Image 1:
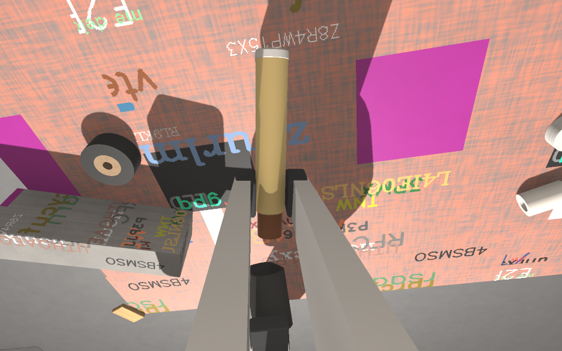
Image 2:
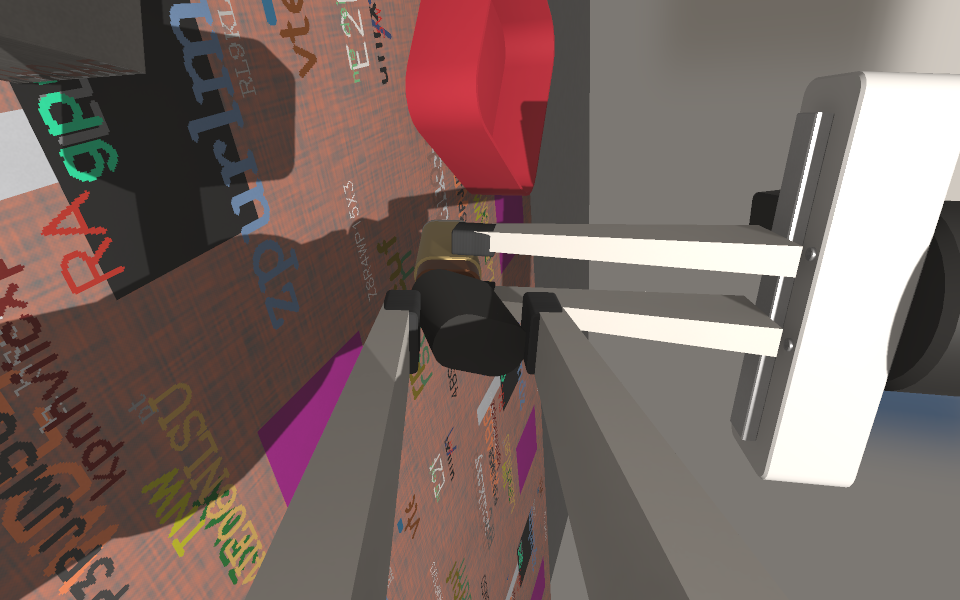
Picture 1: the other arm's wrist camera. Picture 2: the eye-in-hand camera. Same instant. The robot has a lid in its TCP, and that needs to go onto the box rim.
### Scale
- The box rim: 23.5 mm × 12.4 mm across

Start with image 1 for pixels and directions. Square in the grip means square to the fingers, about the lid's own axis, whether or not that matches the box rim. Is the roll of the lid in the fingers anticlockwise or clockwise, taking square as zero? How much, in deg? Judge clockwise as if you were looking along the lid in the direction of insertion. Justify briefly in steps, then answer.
Across its leading end, its midline runs from (248, 272) to (277, 264)
Square in the fingers, that would run from (247, 271) to (279, 265)
So it's rolled about 22° clockwise
Final answer: 22° clockwise
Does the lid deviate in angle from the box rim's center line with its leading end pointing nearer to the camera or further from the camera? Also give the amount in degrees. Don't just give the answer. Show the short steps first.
Leading end at (263, 268)
20 mm back along its center line: (269, 305)
If it were straight, that would be at (263, 301)
The difference has a component of 6.0 px nearer to the camera
At about 1.16 px/mm, that's 6.0 / 1.16 = 5.2 mm
Its tail end leans asin(5.2 / 20) = 15° that way, so its leading end points further from the camera
Final answer: 15° further
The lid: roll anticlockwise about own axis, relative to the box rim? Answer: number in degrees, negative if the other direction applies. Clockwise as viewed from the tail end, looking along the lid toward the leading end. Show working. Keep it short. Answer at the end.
Across its leading end, its midline runs from (248, 272) to (277, 264)
Matched to the box rim, that would run from (247, 271) to (279, 265)
So it's rolled about 21° clockwise
Final answer: -21
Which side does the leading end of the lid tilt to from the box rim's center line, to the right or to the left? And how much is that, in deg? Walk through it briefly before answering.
Leading end at (263, 268)
20 mm back along its center line: (269, 305)
If it were straight, that would be at (263, 301)
The difference has a component of 6.0 px to the right
At about 1.84 px/mm, that's 6.0 / 1.84 = 3.3 mm
Its tail end leans asin(3.3 / 20) = 9° that way, so its leading end points to the left
Final answer: 9° left
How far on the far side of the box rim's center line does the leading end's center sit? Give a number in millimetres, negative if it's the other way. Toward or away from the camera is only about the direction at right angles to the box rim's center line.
-1.5
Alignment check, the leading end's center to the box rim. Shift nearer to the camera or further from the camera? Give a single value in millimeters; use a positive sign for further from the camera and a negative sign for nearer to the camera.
+1.5
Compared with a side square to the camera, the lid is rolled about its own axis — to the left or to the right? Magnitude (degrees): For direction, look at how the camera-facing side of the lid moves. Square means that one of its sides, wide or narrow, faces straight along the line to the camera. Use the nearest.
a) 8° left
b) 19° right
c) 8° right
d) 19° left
b
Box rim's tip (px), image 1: (269, 229)
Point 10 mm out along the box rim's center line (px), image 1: (269, 247)
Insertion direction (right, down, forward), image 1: [0.02, -0.97, -0.23]
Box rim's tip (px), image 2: (448, 286)
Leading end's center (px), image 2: (452, 298)
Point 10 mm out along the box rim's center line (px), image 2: (448, 294)
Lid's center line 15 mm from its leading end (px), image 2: (467, 321)
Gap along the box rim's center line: 21.7 mm
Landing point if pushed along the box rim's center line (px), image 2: (452, 278)
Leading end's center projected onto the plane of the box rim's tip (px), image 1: (263, 230)
